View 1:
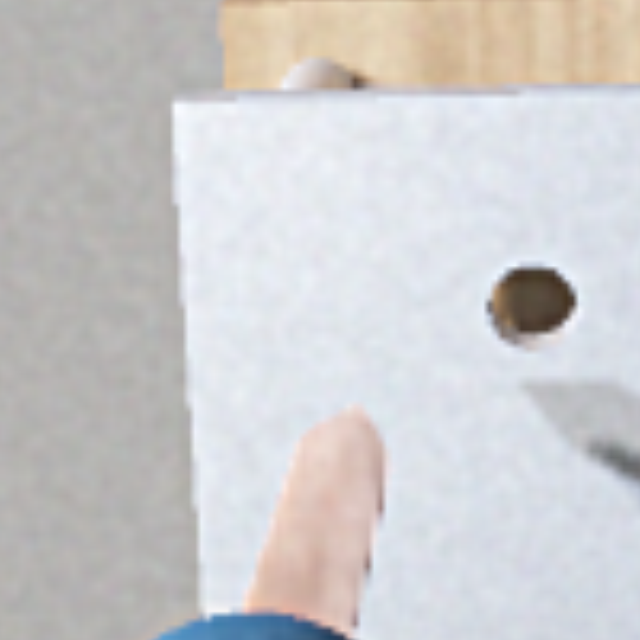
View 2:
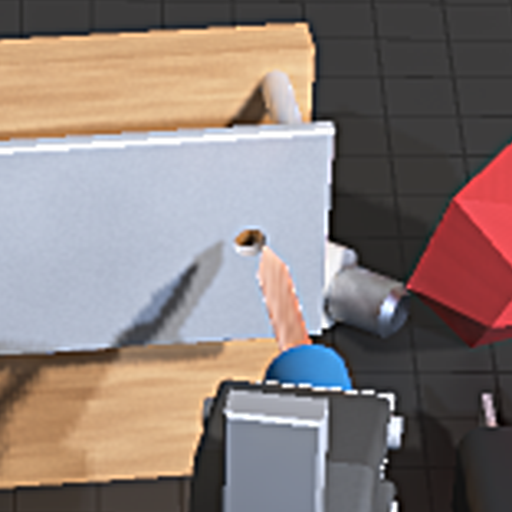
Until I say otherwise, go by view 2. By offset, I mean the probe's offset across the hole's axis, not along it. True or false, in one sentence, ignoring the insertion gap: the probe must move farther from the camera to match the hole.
True, it must move farther from the camera.

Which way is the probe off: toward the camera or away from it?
Toward the camera, 8.6 mm.

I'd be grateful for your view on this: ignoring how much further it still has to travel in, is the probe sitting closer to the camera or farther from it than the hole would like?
closer

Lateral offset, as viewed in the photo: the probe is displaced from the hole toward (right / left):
Right

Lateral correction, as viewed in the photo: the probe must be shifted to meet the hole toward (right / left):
Left
